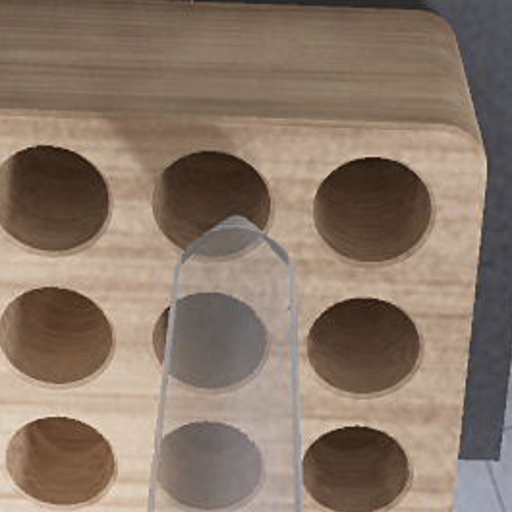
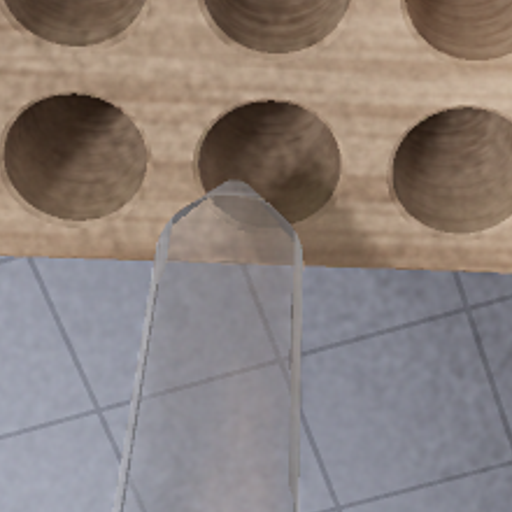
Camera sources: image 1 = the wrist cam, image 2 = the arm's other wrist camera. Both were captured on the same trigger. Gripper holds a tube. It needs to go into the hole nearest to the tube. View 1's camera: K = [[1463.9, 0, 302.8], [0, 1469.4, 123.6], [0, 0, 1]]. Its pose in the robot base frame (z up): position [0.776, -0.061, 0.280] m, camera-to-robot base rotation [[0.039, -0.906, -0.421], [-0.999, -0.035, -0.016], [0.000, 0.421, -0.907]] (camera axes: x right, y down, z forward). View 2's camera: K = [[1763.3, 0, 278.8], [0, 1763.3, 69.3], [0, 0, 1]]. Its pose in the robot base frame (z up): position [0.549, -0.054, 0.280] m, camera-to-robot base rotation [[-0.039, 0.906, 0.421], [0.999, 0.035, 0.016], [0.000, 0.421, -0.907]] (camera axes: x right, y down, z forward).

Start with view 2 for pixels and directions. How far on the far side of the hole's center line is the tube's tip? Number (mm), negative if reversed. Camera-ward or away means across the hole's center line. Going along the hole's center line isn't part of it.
0

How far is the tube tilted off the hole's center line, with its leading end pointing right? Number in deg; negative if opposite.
1

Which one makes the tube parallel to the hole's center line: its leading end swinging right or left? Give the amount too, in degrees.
left, 1°
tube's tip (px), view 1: (236, 228)
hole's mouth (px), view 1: (211, 207)
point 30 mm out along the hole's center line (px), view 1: (199, 305)
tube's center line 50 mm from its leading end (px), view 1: (229, 418)
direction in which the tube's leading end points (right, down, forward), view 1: [-0.02, -0.42, 0.91]
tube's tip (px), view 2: (235, 195)
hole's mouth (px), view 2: (269, 167)
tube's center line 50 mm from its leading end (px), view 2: (214, 423)
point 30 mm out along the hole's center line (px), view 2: (268, 285)
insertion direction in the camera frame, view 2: [0.00, -0.42, 0.91]
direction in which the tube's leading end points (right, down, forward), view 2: [0.02, -0.42, 0.91]
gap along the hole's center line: 7 mm
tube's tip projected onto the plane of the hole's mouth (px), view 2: (236, 168)
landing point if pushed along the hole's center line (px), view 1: (238, 206)
